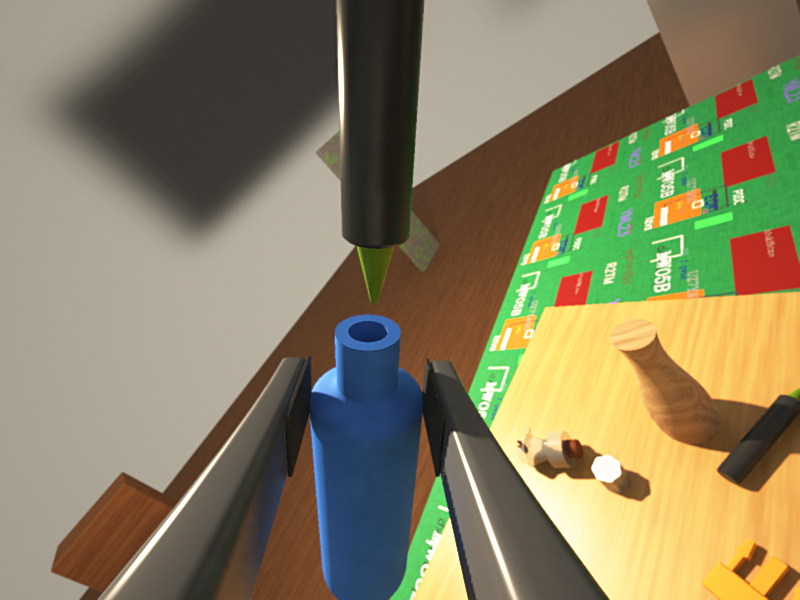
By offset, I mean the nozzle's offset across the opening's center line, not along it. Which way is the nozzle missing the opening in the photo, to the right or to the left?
It's missing it to the right.

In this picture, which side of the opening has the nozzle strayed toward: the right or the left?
It has strayed toward the right.

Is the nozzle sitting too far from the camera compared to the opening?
No

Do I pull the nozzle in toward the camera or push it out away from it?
Push it out away from the camera, 4.4 mm.
